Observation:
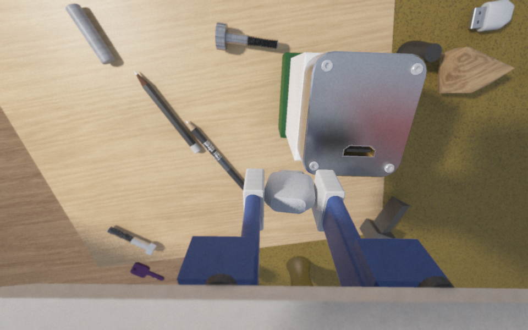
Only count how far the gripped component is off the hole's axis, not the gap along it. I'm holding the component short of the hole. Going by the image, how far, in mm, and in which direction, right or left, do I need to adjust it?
32 mm, right
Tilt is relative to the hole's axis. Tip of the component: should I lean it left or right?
Left.
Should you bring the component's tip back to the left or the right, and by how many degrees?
The left, 9°
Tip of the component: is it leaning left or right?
Right.
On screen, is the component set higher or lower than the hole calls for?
lower
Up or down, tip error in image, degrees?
Down 3°
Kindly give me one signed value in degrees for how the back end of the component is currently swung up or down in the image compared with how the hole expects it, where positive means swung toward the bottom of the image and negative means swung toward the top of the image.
-3°
